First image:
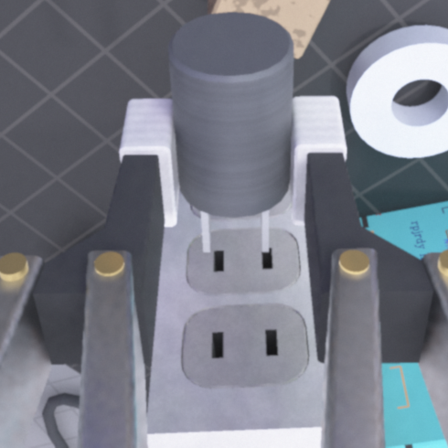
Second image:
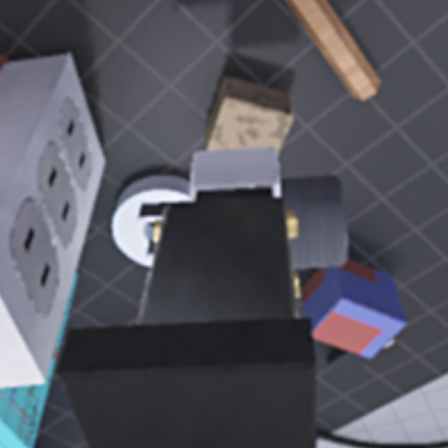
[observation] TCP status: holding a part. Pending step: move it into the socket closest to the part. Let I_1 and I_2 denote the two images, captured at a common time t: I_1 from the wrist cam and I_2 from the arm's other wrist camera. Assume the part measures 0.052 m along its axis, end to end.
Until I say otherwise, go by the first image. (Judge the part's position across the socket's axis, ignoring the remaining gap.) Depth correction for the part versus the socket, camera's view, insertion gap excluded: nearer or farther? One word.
nearer
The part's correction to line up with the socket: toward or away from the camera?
Toward
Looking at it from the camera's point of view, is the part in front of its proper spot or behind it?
behind
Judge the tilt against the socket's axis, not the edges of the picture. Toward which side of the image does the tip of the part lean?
Left
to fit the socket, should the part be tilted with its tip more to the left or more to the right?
right
